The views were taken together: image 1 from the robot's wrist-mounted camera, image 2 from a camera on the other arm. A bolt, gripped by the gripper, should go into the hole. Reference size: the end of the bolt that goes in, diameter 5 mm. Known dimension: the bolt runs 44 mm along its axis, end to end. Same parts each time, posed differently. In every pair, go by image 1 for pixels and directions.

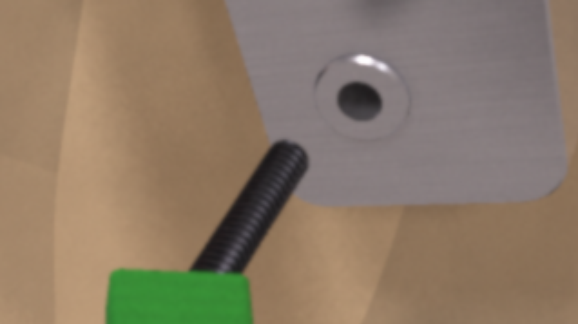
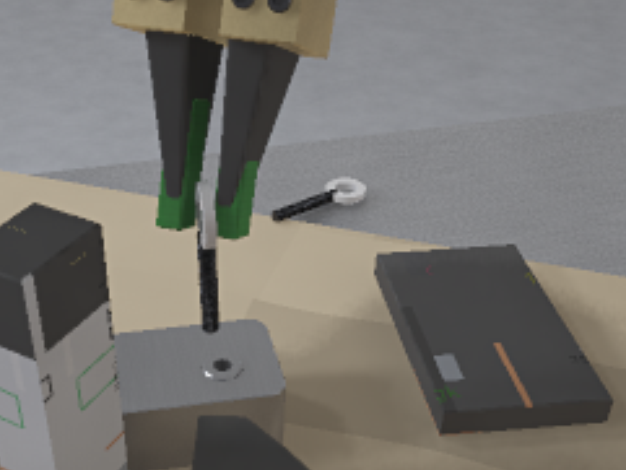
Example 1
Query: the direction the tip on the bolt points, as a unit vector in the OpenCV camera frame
[0.46, -0.70, 0.55]

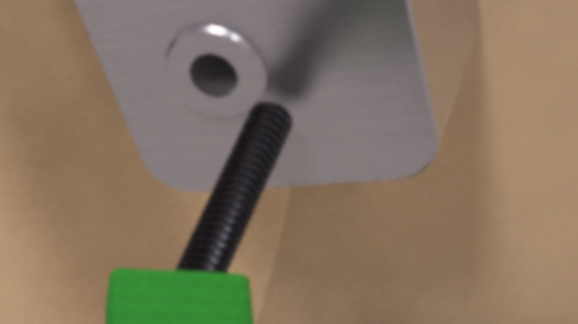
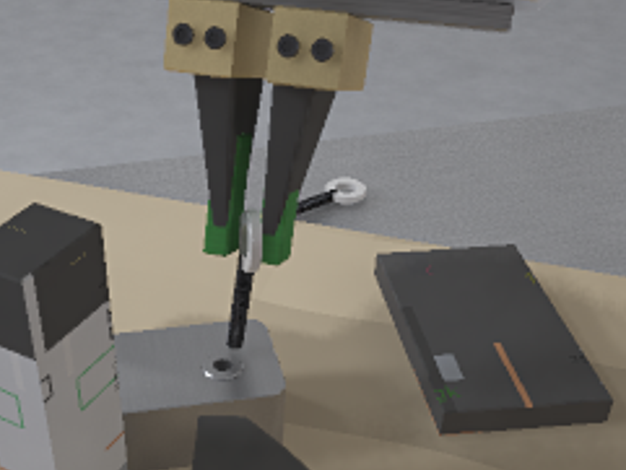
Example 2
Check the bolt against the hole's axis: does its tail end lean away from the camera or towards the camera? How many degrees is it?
away, 7°
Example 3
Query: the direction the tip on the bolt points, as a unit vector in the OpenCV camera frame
[0.38, -0.80, 0.46]

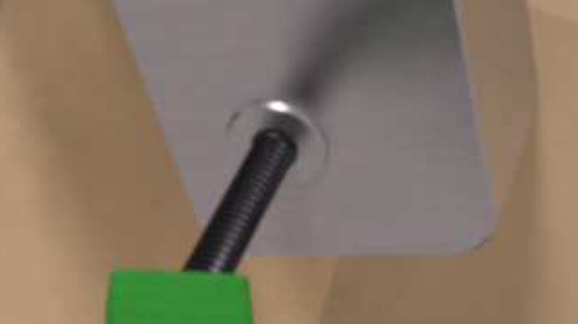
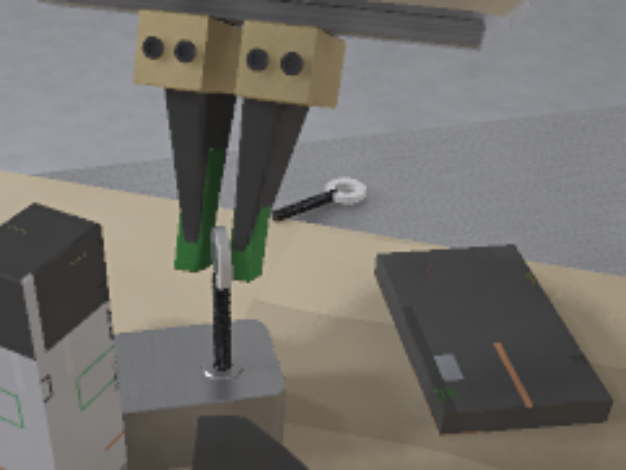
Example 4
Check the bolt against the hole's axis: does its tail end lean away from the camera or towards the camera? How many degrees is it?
0°
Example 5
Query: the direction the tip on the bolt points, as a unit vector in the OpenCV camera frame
[0.41, -0.72, 0.56]

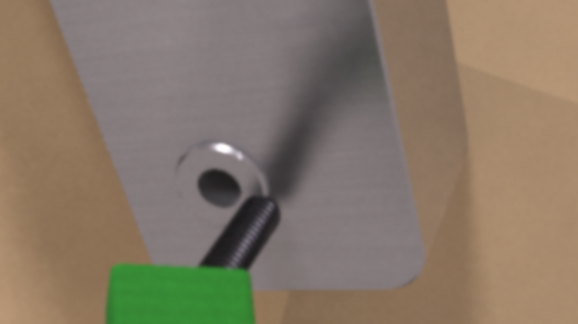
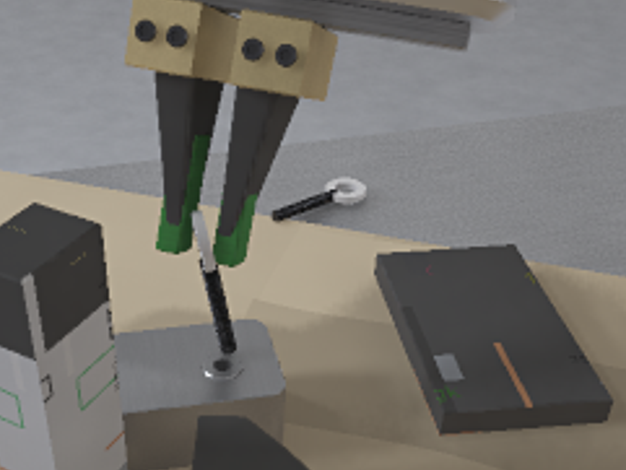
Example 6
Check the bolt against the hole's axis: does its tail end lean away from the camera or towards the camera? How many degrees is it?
towards, 10°
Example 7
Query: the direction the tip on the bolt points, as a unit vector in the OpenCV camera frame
[0.39, -0.55, 0.73]

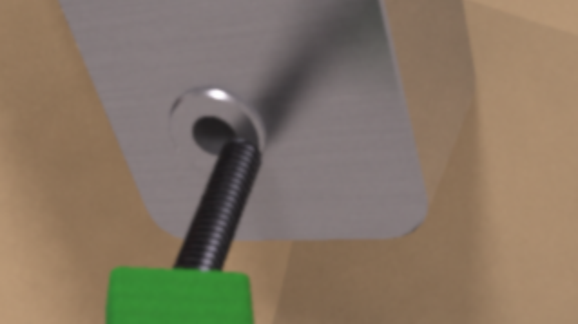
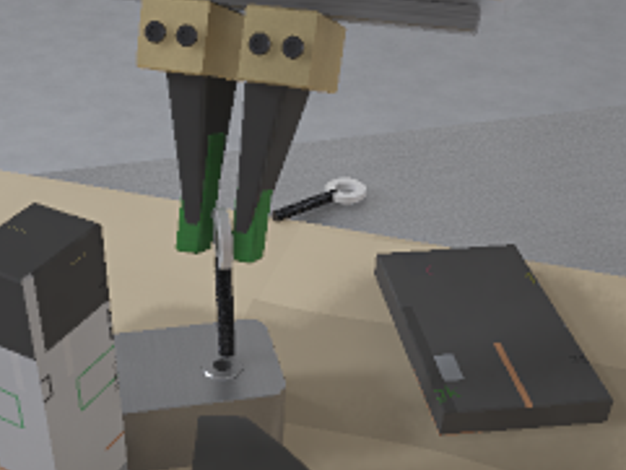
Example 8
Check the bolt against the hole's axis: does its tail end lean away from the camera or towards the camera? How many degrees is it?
towards, 5°
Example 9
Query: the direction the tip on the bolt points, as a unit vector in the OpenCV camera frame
[0.30, -0.72, 0.62]
